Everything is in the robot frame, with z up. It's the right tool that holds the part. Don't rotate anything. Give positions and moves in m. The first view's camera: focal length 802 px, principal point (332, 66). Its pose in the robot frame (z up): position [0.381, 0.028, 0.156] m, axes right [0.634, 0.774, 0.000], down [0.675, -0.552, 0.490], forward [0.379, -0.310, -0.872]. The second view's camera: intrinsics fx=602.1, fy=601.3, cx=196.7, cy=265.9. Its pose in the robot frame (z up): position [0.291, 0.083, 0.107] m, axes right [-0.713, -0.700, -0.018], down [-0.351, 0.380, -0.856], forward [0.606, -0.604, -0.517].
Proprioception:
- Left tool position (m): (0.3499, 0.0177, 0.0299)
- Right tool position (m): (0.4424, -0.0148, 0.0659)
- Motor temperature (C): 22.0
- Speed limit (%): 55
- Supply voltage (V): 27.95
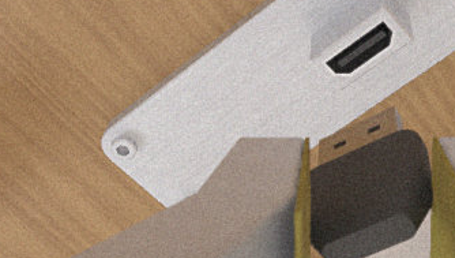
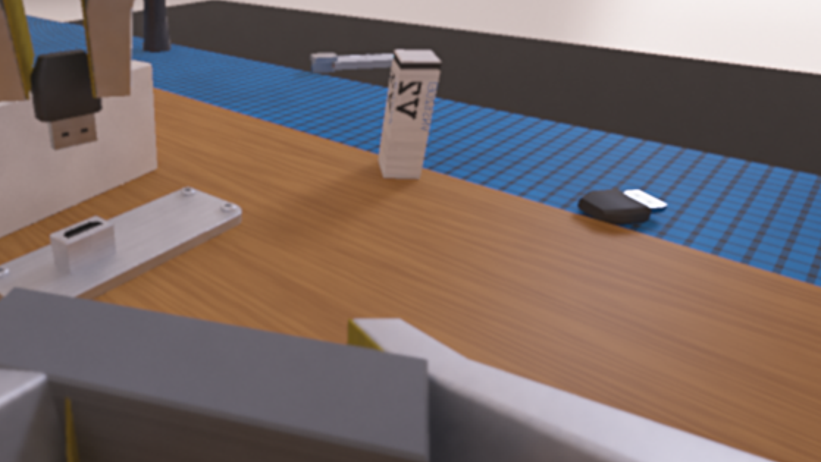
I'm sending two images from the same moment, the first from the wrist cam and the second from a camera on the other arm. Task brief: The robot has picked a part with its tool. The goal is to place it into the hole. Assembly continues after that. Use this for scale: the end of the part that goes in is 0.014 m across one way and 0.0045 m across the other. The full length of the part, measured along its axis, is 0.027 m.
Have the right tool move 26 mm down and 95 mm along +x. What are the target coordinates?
(0.5374, -0.0148, 0.0399)
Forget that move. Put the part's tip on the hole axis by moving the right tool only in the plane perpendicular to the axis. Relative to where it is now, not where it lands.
(0.0008, 0.0004, 0.0000)
